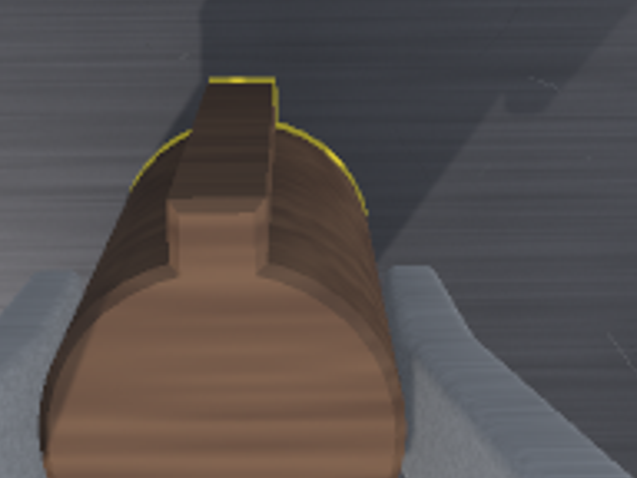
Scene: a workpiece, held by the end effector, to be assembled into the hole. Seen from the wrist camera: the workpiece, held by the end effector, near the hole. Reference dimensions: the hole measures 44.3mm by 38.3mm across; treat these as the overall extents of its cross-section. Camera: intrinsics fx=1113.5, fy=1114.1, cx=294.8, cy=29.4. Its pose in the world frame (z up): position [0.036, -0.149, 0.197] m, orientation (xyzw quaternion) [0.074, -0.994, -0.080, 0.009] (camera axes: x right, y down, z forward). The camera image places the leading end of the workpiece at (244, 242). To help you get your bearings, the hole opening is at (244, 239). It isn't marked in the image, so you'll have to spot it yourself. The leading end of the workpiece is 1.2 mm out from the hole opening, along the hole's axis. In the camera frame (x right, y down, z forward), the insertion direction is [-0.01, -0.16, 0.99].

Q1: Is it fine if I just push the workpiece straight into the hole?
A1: Yes. It's lined up and straight, so push it straight in.

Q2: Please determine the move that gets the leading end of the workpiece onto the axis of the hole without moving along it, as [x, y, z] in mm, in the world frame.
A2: [0.0, 0.0, 0.0]

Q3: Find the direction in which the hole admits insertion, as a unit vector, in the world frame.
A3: [0.00, 0.00, -1.00]

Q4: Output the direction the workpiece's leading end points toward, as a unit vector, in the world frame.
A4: [0.00, 0.00, -1.00]
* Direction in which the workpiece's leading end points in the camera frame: [0.00, -0.16, 0.99]
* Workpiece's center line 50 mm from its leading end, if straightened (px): (226, 403)
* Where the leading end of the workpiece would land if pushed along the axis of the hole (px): (244, 239)
